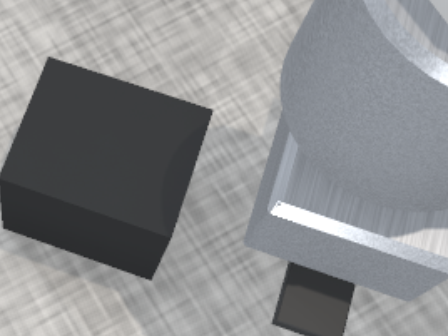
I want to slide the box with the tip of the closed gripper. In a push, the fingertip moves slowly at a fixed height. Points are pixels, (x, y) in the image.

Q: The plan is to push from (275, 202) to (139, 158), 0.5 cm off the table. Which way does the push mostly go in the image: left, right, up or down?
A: left

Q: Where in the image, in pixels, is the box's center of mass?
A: (101, 172)

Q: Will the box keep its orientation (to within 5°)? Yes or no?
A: No
